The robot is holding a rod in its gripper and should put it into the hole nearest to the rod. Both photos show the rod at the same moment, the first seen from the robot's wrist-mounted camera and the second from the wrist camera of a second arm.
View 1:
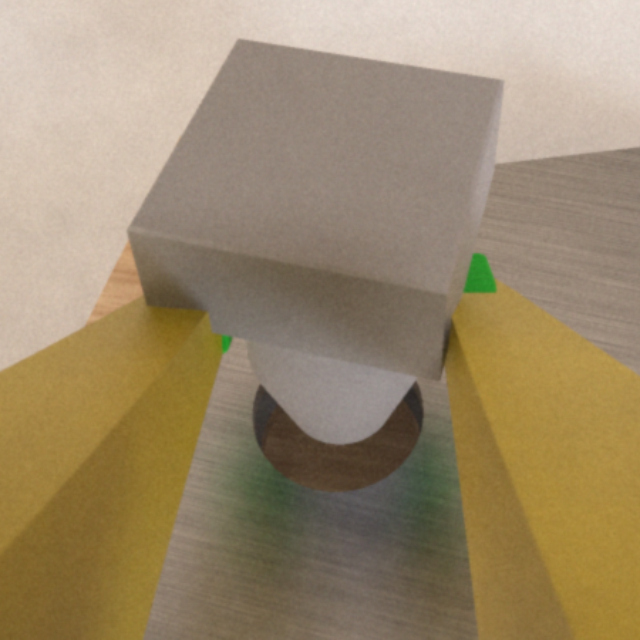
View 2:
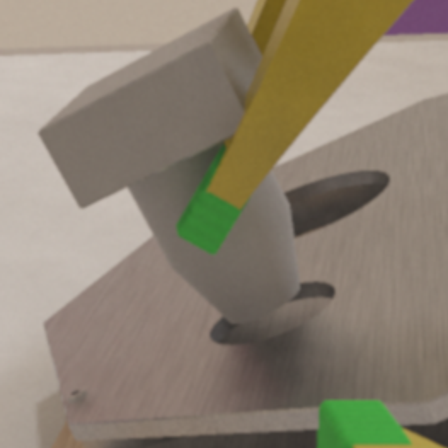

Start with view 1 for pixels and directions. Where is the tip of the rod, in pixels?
[340, 398]
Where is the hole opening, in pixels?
[337, 410]
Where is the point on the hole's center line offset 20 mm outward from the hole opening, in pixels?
[332, 351]
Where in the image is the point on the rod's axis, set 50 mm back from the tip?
[330, 193]
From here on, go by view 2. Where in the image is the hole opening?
[271, 312]
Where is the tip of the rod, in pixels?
[263, 302]
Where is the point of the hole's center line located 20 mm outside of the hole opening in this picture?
[239, 231]
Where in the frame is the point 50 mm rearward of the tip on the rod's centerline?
[159, 102]
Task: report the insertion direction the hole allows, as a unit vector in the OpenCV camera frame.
[0.39, 0.86, 0.32]
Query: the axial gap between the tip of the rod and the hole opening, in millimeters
2.7 mm
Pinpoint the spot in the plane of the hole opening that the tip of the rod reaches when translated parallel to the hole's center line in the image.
[268, 312]
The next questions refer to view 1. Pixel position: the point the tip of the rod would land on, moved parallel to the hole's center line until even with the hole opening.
[341, 406]
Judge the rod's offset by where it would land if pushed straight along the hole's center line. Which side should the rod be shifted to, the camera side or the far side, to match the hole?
The camera side, 0.7 mm.
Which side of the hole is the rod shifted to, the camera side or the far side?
The far side, 0.7 mm.
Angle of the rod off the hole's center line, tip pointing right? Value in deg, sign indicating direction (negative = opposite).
-1
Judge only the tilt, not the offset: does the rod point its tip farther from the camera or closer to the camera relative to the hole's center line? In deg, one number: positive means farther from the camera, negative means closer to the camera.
-6
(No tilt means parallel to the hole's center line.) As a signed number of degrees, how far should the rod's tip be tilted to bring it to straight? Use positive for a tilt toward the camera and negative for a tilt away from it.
-6°
